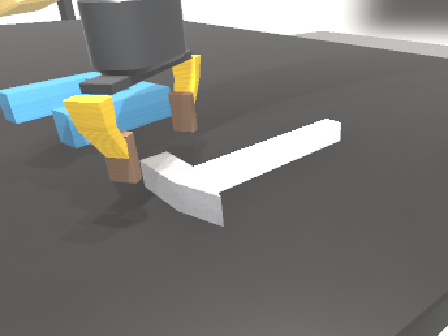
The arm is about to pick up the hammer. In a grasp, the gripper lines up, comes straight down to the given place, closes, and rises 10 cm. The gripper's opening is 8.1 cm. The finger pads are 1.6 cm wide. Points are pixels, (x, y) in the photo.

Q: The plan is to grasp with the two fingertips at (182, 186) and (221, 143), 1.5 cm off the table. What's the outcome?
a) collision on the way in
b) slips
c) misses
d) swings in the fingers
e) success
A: a
